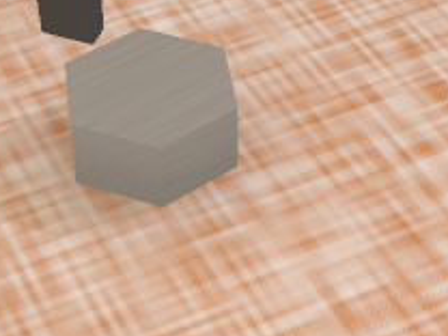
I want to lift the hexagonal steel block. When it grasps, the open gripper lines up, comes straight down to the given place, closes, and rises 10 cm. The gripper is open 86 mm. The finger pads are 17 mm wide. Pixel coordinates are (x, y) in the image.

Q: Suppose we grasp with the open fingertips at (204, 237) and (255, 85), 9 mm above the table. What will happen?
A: It slips out as the fingers close.
